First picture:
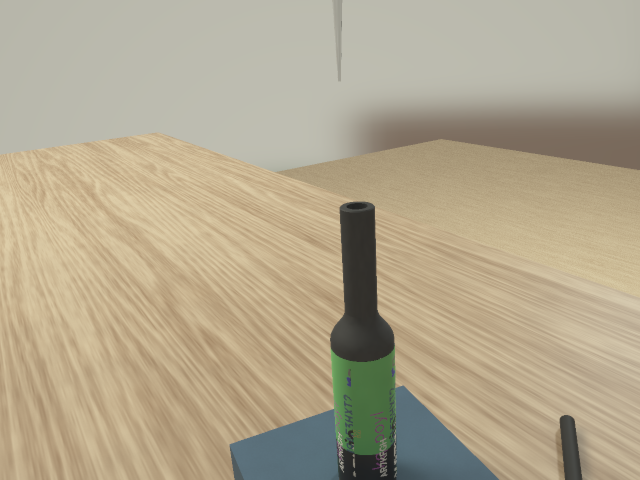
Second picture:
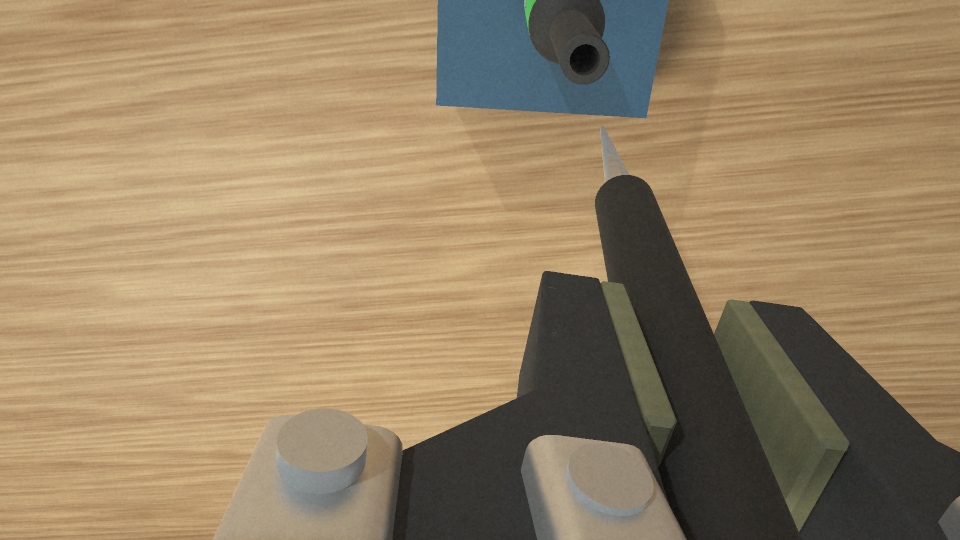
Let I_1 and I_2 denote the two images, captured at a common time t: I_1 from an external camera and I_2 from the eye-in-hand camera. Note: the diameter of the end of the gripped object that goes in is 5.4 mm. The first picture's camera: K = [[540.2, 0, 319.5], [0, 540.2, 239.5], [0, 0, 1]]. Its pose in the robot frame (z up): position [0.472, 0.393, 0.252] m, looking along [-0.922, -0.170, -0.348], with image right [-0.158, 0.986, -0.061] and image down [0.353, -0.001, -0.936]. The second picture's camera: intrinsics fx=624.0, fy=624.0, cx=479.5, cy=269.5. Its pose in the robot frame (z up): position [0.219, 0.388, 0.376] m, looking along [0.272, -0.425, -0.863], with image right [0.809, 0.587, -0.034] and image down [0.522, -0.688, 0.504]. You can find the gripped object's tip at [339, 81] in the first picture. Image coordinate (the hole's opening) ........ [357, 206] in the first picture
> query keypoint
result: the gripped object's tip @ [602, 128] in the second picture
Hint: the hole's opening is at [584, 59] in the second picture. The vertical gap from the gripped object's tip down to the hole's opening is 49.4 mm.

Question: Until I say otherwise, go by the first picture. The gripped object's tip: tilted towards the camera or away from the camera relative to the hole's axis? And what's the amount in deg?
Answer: towards, 5 degrees
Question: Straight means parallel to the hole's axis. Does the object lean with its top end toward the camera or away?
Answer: away
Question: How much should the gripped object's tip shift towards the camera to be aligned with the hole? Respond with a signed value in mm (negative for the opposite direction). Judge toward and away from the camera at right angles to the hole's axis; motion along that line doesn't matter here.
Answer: -1.4
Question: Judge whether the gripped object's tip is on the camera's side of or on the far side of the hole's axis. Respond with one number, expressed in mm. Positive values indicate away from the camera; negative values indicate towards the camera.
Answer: -1.4
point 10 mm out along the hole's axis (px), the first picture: [356, 182]
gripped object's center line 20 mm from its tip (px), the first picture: [337, 24]
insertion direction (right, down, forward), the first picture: [0.06, 0.94, 0.35]
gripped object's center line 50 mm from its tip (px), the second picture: [625, 208]
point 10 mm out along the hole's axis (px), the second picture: [588, 67]
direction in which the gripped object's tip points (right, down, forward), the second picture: [0.10, -0.45, 0.89]
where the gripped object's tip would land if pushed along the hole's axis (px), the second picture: [579, 76]
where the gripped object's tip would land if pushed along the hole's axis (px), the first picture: [345, 207]
